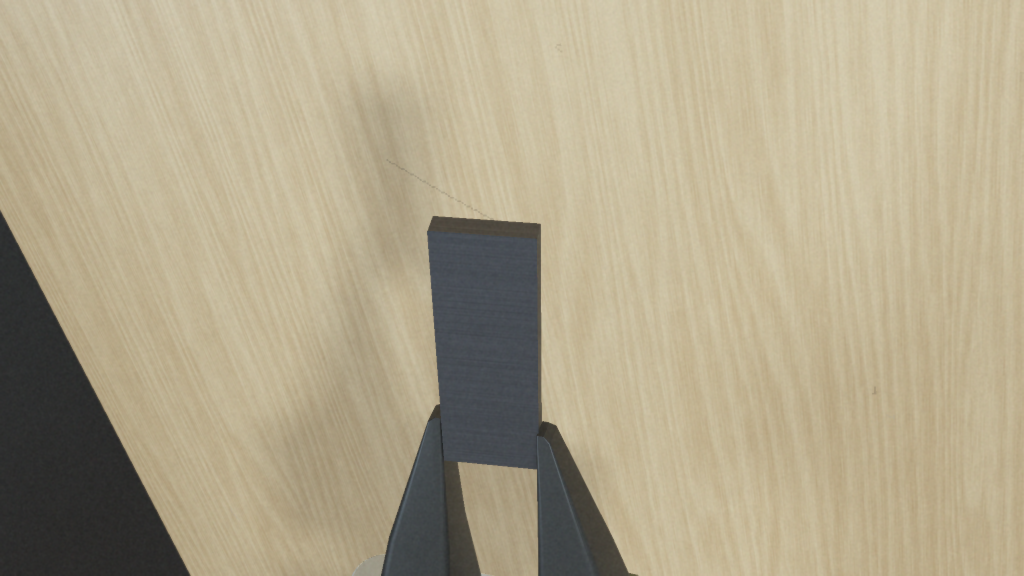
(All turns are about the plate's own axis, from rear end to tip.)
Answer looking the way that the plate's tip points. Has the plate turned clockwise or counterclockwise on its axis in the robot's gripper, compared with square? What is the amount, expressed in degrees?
clockwise, 8°
